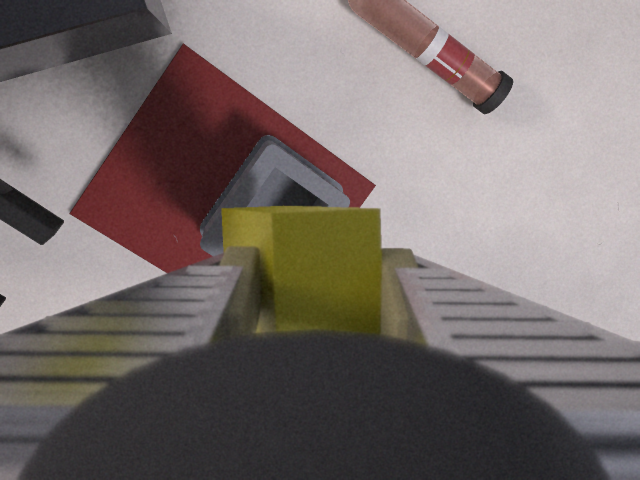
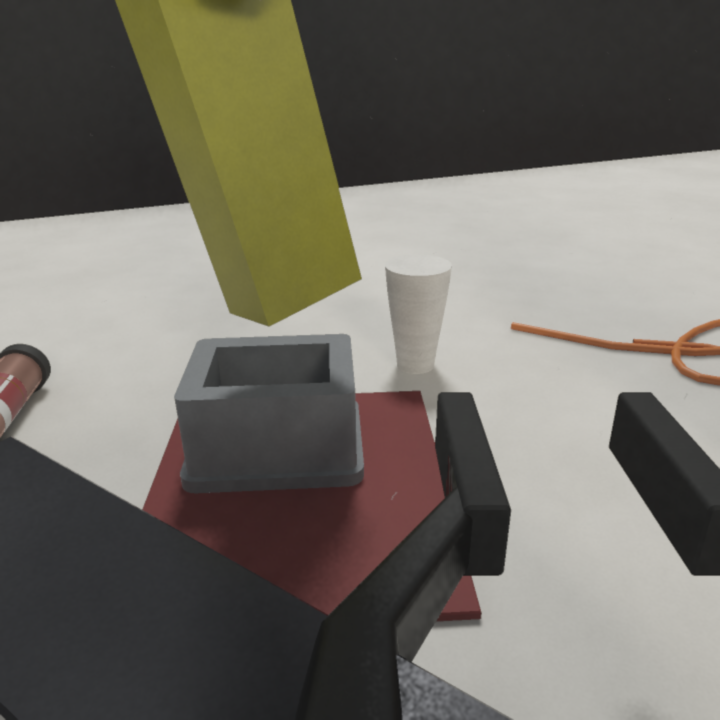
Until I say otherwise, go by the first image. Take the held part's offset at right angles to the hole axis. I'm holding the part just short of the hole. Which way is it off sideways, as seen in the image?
Left.
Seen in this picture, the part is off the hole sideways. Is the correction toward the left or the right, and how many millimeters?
Toward the right, 8.8 mm
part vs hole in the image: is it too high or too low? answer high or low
low
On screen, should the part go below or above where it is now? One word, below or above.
above
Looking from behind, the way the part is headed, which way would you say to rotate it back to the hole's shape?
Clockwise.
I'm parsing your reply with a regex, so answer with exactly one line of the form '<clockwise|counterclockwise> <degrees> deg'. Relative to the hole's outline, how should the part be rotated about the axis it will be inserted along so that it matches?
clockwise 36.2 deg
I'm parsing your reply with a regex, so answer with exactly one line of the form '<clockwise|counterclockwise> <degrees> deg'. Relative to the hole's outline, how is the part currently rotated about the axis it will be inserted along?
counterclockwise 36.2 deg
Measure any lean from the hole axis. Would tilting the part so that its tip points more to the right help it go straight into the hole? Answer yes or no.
yes
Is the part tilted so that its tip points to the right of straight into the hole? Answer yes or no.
no
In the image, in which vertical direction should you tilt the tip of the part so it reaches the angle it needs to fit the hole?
Up
